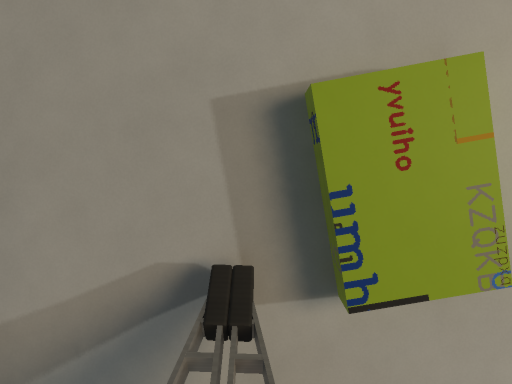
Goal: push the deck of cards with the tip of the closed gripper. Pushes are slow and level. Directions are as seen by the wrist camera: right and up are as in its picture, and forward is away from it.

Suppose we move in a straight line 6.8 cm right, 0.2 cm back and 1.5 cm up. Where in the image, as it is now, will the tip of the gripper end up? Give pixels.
(408, 236)

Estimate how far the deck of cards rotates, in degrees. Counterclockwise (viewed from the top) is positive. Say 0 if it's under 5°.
31

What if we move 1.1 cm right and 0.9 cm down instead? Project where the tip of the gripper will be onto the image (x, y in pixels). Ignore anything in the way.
(260, 296)
